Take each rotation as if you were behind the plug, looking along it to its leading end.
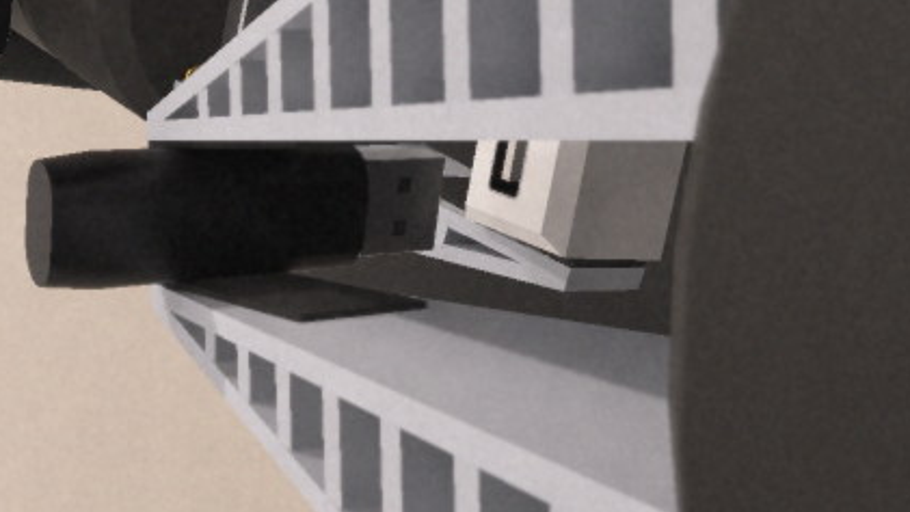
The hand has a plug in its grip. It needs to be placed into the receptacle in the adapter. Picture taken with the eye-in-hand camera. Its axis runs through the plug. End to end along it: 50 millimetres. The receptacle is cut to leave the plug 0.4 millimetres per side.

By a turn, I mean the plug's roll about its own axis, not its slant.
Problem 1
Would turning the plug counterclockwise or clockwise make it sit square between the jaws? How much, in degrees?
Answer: counterclockwise, 14°
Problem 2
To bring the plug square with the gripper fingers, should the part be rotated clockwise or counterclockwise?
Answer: counterclockwise
